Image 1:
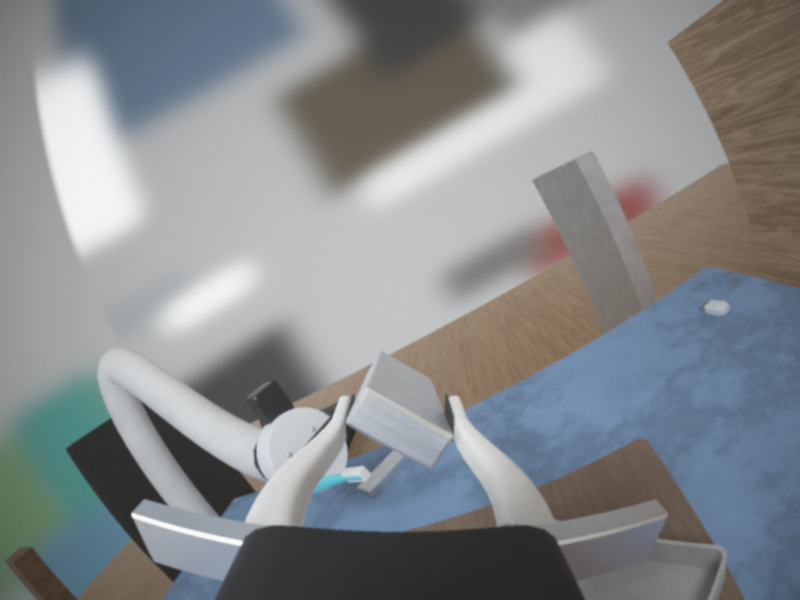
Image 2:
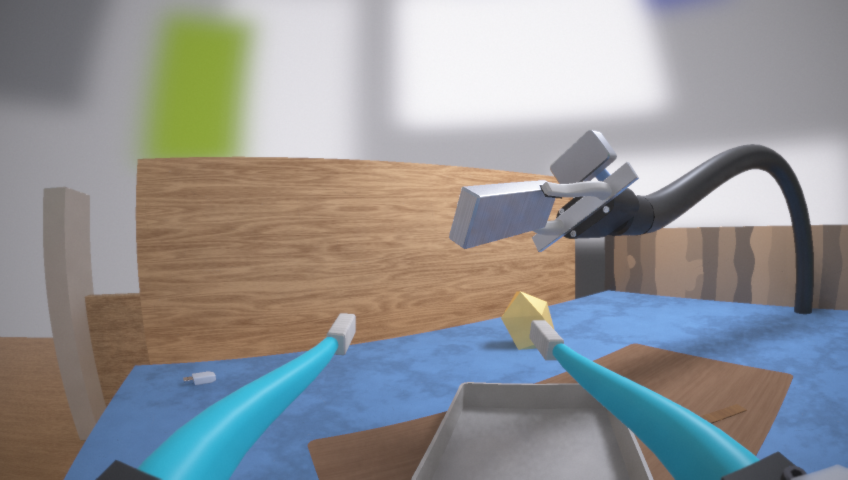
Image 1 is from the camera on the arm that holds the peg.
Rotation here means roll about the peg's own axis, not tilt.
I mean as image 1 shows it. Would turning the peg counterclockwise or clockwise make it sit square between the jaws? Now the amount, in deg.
30 degrees counterclockwise

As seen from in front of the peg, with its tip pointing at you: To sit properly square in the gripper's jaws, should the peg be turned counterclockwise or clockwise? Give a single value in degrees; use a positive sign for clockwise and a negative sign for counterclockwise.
30

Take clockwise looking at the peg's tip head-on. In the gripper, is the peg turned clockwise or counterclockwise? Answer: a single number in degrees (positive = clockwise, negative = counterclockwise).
-30

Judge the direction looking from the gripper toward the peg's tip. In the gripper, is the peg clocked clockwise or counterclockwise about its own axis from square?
clockwise
